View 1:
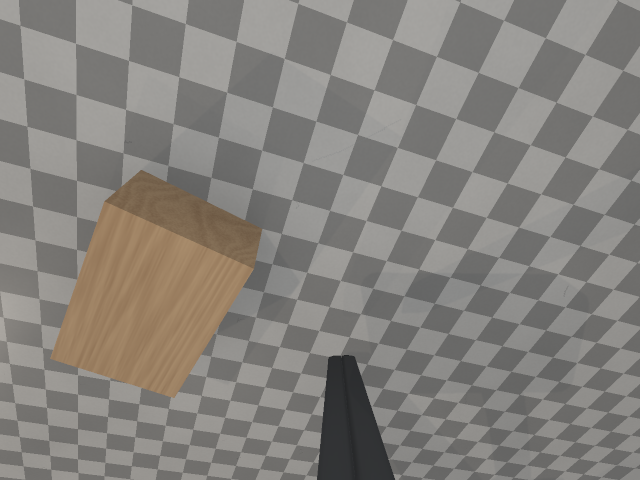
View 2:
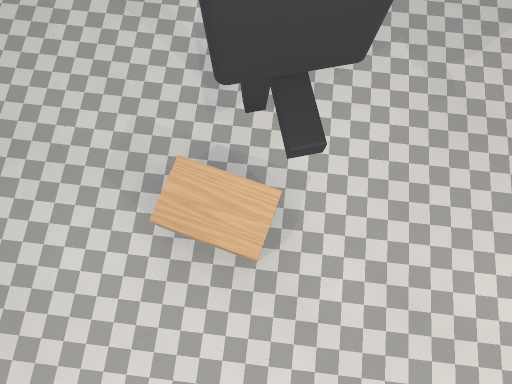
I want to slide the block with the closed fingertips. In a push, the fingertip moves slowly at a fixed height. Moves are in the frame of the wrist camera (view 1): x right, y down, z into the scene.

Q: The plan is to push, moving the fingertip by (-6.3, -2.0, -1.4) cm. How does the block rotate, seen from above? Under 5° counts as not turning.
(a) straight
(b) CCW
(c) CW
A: c

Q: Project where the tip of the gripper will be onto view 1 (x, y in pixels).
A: (114, 309)

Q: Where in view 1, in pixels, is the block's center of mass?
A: (159, 292)

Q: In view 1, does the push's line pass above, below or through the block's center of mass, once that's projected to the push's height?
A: Below it

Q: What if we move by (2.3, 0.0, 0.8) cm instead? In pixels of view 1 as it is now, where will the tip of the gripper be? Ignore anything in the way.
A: (406, 357)
